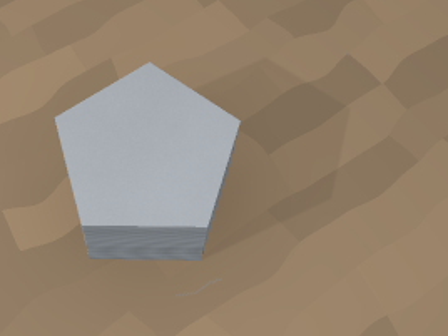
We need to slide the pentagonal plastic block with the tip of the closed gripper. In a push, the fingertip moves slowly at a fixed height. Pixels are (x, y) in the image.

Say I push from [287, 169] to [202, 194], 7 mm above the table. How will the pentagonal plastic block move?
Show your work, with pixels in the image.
In the image, it goes mostly left.
The center of mass is at [147, 168]. Projected to the push's height, it's at [147, 179].
The push's line passes below the center of mass.
Pushing left, below the center of mass, turns it clockwise.
Answer: It slides, and turns clockwise by about 20° (seen from above).
